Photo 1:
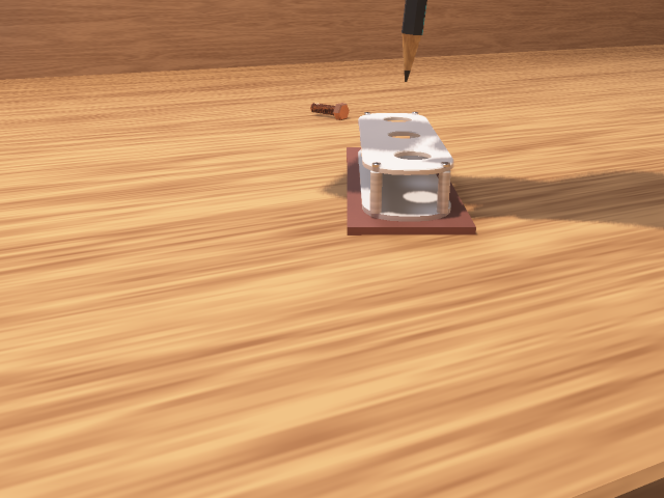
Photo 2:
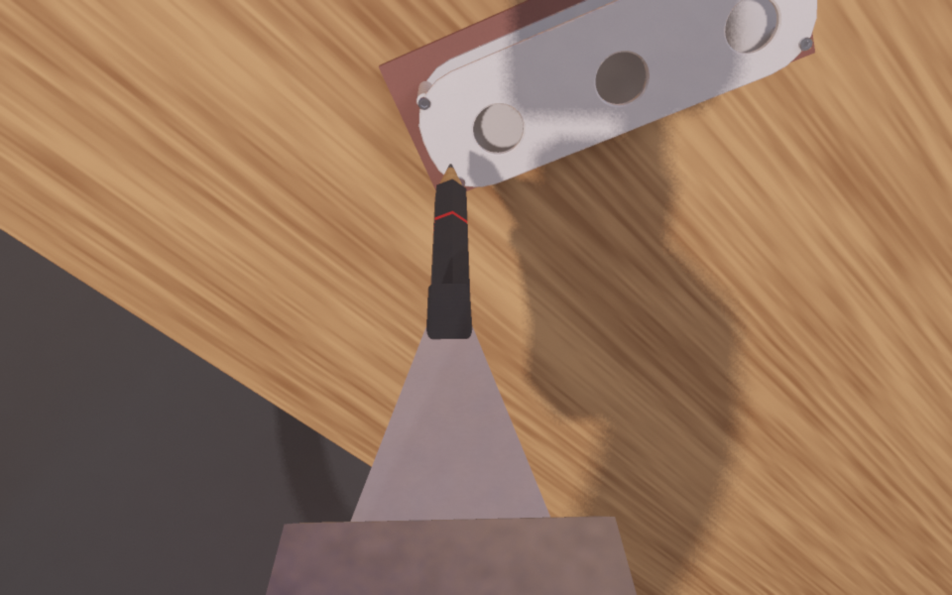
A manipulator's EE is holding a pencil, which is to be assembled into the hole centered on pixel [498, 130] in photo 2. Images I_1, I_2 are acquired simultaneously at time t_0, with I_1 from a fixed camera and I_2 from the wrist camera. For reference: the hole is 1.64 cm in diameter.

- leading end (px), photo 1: (405, 81)
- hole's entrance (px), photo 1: (412, 154)
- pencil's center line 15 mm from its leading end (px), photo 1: (410, 42)
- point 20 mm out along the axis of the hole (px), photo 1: (414, 109)
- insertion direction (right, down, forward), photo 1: [0.01, 0.92, 0.39]
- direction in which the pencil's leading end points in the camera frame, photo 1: [-0.08, 0.90, 0.44]
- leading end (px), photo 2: (450, 164)
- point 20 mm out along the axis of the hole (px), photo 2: (502, 149)
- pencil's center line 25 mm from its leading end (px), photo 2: (450, 206)
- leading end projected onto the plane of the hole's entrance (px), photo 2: (450, 130)
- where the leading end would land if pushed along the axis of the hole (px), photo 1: (402, 163)
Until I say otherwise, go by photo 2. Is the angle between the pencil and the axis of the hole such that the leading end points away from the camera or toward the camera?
toward
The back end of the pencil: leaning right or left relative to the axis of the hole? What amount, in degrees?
left, 1°
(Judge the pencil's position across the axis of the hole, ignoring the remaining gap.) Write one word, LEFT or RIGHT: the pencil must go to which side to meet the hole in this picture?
RIGHT
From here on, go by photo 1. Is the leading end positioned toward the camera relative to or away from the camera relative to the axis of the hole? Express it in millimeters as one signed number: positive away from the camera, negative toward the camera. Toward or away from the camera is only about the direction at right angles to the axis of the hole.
-15.1
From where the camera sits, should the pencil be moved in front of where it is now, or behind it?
behind
